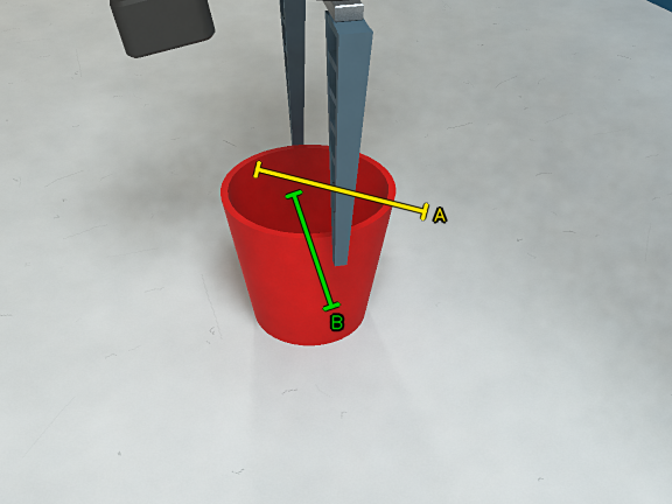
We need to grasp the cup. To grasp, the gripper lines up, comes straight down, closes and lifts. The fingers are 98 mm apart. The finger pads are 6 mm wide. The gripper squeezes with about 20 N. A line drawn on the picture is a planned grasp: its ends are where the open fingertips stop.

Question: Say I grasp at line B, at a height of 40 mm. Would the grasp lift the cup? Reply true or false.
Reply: true
